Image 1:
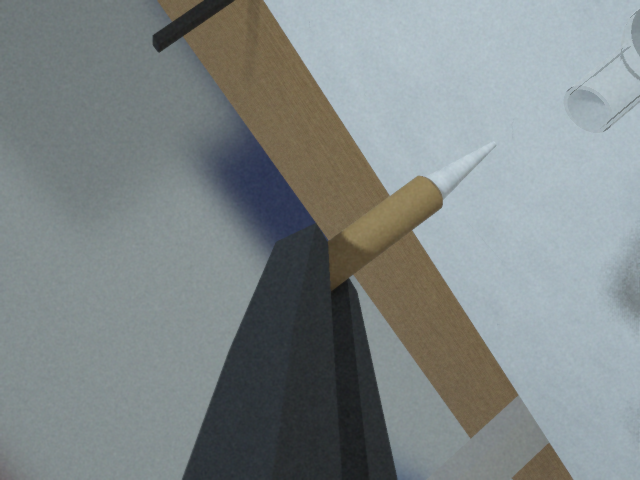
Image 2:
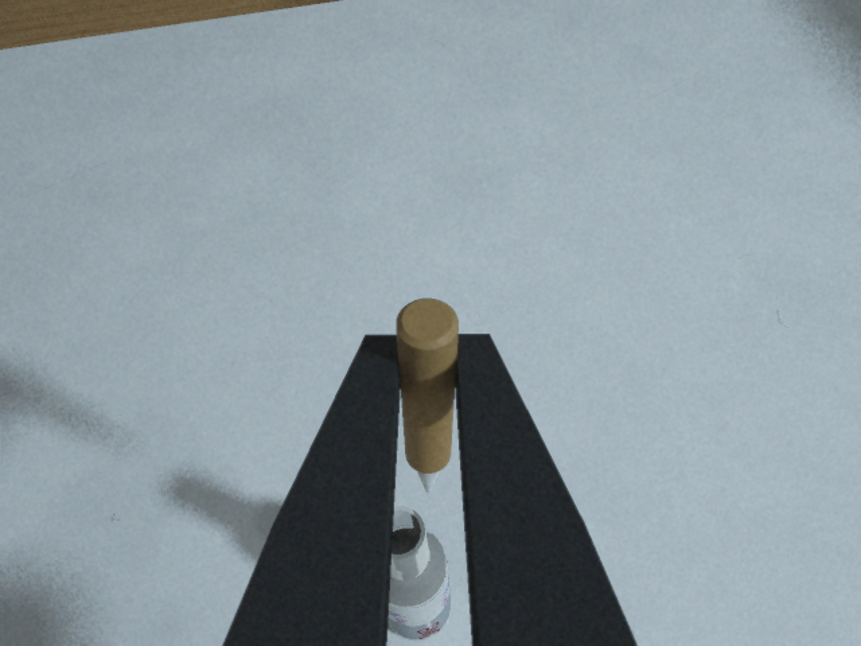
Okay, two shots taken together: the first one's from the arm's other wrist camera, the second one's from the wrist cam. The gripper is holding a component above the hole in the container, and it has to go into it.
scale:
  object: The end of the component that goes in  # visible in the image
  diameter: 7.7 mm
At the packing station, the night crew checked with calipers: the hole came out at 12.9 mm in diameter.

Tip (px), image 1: [494, 143]
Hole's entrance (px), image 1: [587, 109]
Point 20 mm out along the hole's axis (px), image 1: [535, 152]
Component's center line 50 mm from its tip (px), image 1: [343, 255]
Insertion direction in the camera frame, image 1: [0.77, -0.62, 0.14]
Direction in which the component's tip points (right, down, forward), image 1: [0.80, -0.58, 0.16]
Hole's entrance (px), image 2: [398, 531]
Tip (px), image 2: [428, 490]
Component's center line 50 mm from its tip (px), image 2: [427, 391]
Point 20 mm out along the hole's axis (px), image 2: [391, 507]
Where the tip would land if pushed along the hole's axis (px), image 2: [433, 529]
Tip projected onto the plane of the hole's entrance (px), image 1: [575, 77]

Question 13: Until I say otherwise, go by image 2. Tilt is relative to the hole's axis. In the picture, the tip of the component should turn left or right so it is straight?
right
